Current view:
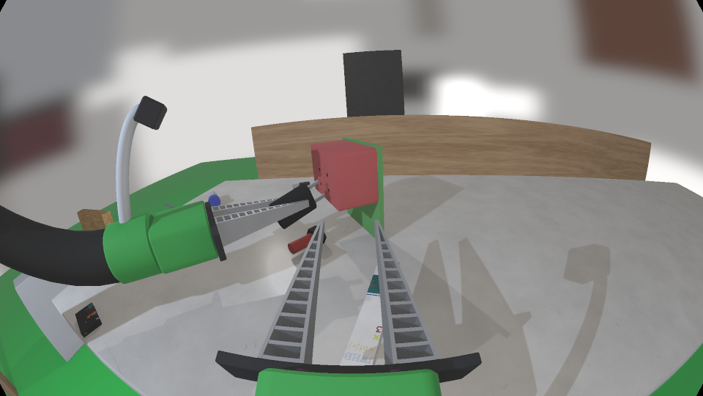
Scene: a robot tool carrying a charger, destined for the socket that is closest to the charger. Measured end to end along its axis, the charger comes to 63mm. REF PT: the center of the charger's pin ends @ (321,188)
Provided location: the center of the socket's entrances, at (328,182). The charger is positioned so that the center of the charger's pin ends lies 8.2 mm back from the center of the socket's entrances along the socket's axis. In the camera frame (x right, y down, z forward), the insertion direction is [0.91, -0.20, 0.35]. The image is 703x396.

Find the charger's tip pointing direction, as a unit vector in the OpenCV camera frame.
[0.75, -0.52, 0.42]
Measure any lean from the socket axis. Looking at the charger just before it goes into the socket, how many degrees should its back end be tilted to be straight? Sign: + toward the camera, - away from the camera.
-7.2°
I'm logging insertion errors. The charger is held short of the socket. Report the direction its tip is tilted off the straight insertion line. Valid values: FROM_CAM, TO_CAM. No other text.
FROM_CAM
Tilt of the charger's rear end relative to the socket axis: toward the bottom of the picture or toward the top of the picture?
down
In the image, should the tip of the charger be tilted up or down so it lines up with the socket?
down
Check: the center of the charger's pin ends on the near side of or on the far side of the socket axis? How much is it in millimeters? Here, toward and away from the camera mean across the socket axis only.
Can't tell exactly from this view: somewhere between 3.0 mm to the near side and 15.0 mm to the far side. A closer look or another angle would help.
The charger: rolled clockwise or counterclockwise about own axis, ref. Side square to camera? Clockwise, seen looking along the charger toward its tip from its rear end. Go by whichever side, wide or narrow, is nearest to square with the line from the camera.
clockwise
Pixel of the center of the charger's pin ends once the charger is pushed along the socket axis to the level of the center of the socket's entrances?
(328,186)
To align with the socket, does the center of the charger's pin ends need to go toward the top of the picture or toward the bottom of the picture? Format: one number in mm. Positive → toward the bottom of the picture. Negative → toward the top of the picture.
-4.7
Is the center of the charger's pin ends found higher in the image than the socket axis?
no
